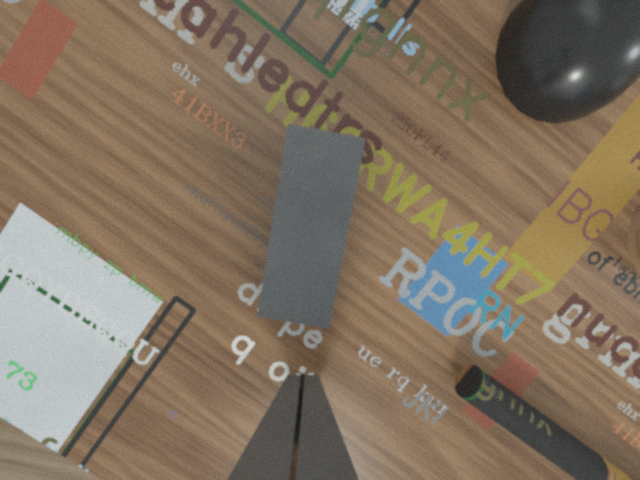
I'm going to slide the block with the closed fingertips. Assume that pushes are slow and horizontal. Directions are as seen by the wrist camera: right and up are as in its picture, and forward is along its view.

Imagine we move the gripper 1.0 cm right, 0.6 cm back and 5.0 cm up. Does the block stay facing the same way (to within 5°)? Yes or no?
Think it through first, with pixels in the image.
The push goes from (303, 385) to (324, 282).
In the image, it goes mostly up.
The center of mass is at (310, 228).
The push's line passes right of the center of mass.
Pushing up, right of the center of mass, turns it counterclockwise.
Answer: No
